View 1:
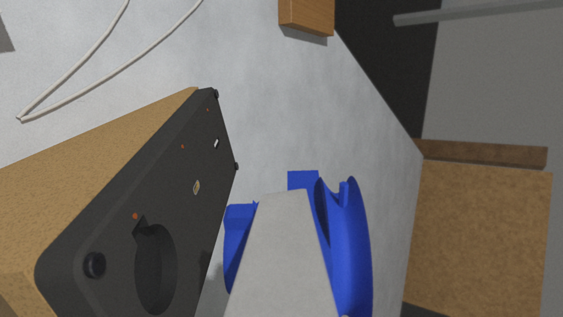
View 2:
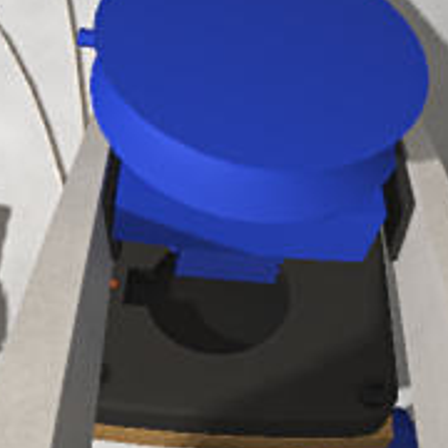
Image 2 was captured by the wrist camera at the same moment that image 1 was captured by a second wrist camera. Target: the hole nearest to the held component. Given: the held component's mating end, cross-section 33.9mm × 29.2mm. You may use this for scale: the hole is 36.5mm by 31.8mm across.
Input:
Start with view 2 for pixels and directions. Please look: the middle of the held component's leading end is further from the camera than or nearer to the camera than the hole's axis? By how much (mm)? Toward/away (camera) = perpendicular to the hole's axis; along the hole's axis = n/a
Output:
2.8 mm further
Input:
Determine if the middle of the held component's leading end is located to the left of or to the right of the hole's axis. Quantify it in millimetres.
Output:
0.2 mm right
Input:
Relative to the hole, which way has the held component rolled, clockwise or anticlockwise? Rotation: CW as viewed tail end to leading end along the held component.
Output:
anticlockwise
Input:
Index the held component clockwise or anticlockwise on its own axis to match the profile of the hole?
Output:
clockwise
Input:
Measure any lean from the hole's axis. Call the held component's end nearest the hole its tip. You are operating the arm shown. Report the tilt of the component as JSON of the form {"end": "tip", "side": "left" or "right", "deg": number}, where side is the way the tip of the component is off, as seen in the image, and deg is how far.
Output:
{"end": "tip", "side": "left", "deg": 8}
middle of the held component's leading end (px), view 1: (231, 253)
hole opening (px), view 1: (158, 267)
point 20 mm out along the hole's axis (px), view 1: (211, 260)
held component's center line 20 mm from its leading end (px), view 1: (285, 251)
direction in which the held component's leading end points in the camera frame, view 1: [-1.00, 0.03, 0.04]
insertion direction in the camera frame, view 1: [-0.98, 0.15, 0.10]
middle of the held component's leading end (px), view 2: (221, 210)
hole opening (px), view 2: (218, 292)
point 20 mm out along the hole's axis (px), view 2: (219, 241)
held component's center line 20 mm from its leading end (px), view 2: (238, 143)
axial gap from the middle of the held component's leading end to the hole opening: 26.8 mm
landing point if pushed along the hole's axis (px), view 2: (219, 282)
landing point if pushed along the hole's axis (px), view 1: (161, 262)
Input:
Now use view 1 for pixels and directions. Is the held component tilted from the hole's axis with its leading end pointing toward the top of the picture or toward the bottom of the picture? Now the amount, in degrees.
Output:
6° up
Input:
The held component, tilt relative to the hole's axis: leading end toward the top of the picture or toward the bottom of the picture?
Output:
up
